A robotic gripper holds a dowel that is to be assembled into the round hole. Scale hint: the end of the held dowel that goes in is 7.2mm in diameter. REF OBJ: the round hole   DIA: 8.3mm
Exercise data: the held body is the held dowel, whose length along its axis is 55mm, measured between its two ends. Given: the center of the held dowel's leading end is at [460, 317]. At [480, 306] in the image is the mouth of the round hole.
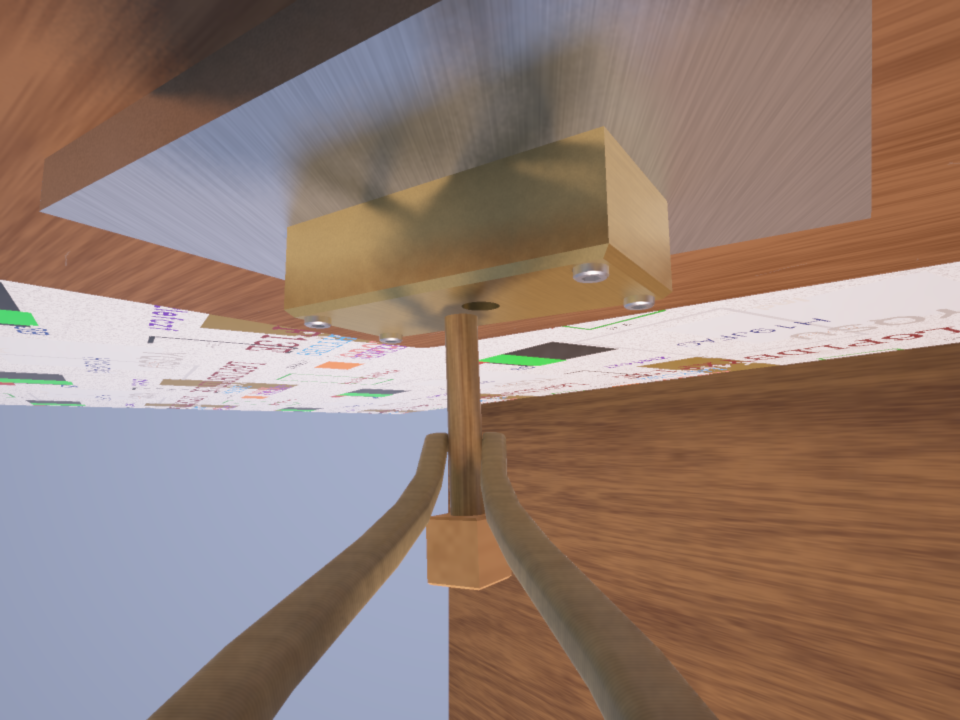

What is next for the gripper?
Move the dowel 4.3 mm right. Then push it straight in.
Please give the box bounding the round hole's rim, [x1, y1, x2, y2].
[461, 301, 499, 310]
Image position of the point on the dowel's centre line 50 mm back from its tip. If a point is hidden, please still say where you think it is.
[469, 556]
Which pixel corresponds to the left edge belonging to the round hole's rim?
[461, 306]
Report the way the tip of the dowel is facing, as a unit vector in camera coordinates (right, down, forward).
[-0.04, -0.99, 0.15]
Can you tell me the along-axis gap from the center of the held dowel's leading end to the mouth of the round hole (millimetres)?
2.4 mm
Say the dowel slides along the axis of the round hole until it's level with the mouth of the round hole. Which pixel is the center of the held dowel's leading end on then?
[460, 306]
